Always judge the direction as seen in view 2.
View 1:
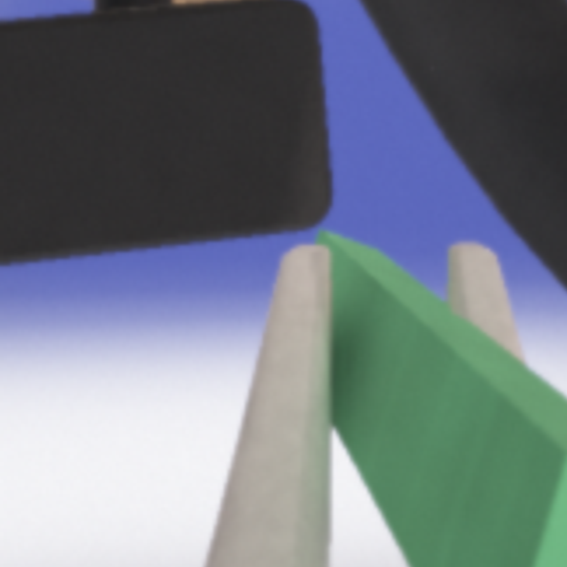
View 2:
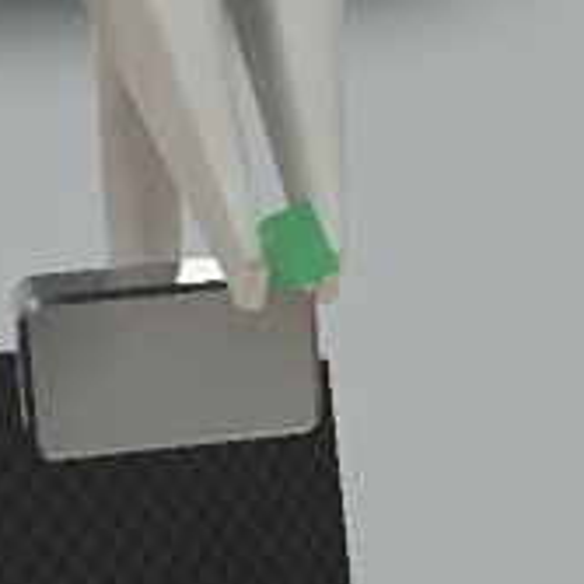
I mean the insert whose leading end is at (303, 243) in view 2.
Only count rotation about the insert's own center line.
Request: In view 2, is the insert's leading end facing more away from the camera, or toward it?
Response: toward
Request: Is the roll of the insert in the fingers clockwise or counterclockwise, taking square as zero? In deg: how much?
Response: counterclockwise, 20°
